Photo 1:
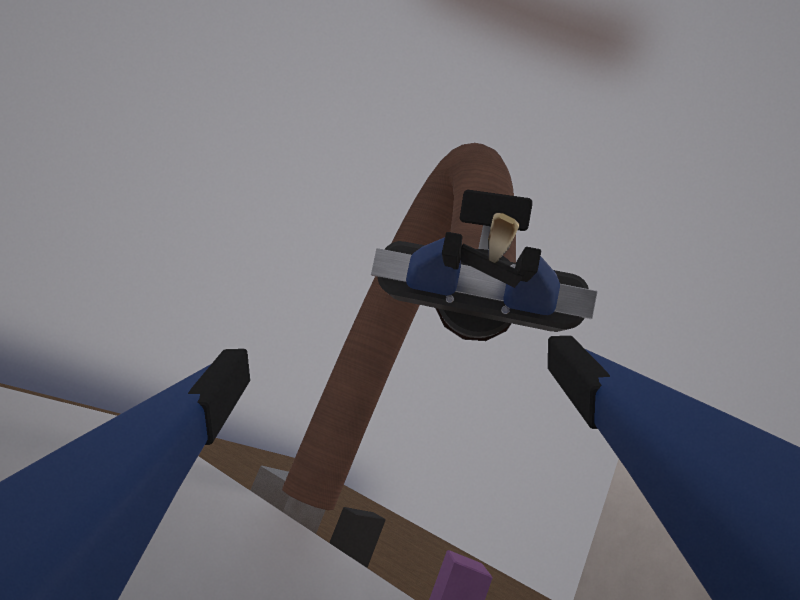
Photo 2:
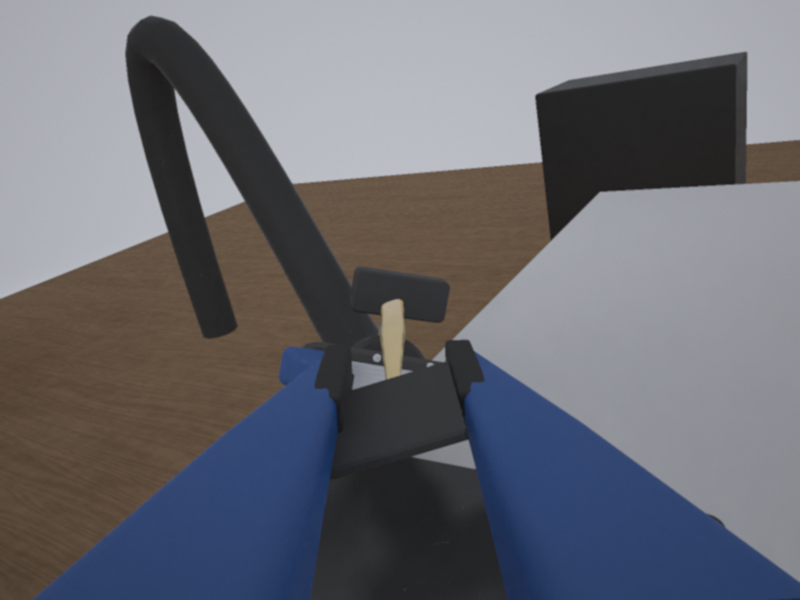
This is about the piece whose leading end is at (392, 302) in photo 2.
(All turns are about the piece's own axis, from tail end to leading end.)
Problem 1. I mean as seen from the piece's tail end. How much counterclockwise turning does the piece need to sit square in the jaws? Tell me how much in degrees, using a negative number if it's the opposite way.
-16

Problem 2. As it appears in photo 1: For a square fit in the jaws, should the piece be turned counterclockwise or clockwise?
Counterclockwise

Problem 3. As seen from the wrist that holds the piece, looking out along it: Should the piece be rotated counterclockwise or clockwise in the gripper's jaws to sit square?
Clockwise

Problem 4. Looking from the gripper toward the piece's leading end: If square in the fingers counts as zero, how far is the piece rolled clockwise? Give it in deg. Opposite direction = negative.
-16
